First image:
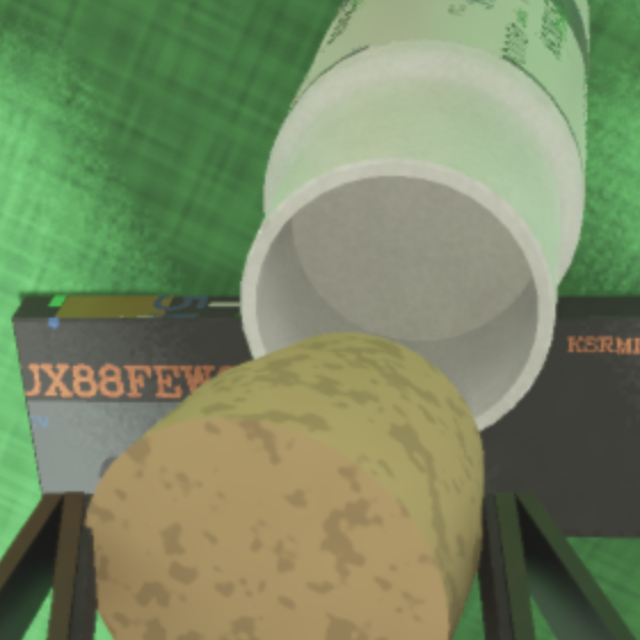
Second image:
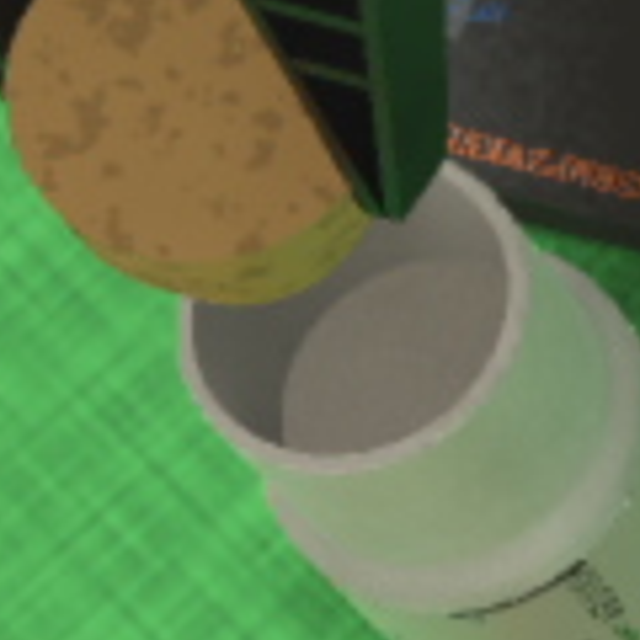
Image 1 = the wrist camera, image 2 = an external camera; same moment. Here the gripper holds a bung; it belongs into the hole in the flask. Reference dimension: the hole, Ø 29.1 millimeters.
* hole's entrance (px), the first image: [395, 313]
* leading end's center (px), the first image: [361, 448]
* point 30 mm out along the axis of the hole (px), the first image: [360, 454]
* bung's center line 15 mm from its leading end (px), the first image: [302, 533]
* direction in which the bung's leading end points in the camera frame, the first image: [0.36, -0.52, 0.77]
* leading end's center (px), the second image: [241, 182]
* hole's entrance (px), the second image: [350, 305]
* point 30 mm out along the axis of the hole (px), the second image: [237, 178]
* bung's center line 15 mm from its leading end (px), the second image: [214, 125]
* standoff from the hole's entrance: 2.89 cm
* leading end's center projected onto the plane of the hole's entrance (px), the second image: [350, 305]
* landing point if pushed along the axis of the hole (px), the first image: [395, 313]
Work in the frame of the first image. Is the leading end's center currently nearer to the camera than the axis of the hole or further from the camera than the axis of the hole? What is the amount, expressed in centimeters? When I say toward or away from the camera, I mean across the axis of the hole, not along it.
0.00 cm
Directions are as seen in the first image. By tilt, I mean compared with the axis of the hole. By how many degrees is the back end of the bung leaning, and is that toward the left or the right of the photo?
11.6°, toward the left.
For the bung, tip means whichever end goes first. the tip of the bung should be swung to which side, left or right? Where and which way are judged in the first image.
left
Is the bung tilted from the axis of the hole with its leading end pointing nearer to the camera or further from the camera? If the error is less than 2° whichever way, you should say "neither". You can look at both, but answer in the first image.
nearer
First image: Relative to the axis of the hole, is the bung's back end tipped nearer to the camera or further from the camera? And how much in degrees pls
2.4° further
